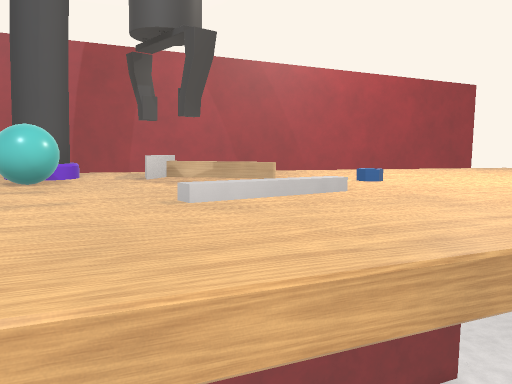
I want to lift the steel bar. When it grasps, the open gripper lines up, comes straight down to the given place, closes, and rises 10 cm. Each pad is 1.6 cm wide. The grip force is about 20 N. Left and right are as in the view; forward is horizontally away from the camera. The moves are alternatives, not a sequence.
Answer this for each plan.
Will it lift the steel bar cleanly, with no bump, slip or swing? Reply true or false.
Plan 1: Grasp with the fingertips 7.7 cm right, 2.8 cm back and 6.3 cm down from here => true
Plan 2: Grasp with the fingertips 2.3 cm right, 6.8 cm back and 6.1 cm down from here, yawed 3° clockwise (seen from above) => false
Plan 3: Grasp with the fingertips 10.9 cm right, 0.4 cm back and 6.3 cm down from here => true
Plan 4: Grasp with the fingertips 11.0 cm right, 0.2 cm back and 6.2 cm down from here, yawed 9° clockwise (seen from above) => true
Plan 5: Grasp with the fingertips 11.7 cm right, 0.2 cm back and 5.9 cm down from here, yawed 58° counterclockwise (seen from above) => false
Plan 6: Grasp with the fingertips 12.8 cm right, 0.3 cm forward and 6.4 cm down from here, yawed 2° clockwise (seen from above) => true
